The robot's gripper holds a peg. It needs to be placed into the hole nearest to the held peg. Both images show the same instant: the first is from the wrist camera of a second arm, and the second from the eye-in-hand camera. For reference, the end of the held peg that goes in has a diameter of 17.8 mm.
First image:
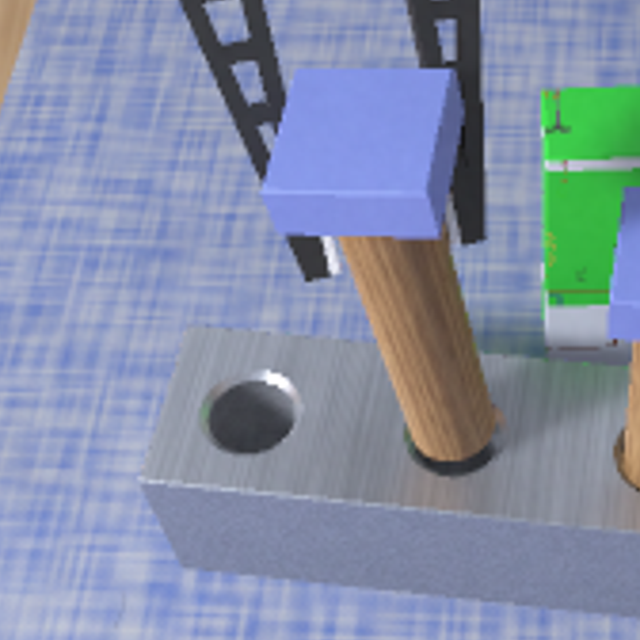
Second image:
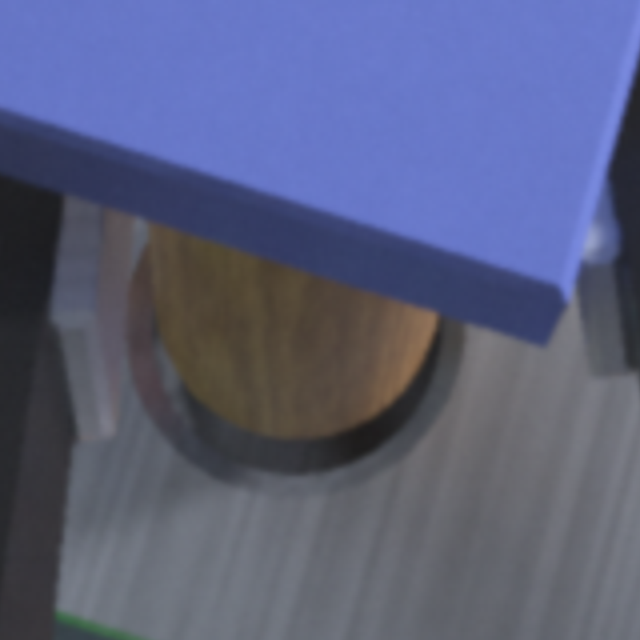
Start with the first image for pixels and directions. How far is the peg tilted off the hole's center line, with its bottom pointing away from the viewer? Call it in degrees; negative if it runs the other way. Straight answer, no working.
1

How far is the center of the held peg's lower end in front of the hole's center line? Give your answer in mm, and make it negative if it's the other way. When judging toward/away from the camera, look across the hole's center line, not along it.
1

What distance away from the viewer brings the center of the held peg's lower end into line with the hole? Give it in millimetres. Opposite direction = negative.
1

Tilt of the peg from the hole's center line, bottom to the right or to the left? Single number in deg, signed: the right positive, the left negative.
6

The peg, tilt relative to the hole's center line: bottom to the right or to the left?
right
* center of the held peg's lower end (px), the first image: [453, 424]
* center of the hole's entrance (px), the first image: [456, 433]
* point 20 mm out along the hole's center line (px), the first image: [449, 377]
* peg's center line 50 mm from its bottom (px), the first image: [405, 274]
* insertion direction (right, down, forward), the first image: [0.01, 0.49, 0.87]
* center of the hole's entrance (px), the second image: [294, 322]
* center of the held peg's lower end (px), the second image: [295, 295]
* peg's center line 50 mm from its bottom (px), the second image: [315, 103]
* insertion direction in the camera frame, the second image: [0.11, 0.37, 0.92]
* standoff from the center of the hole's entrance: 5 mm
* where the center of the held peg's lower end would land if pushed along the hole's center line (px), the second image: [301, 308]
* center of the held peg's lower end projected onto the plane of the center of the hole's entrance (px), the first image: [454, 436]

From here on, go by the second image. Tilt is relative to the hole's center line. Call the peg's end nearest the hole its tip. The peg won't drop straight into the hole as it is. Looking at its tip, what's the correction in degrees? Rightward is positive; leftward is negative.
+6°
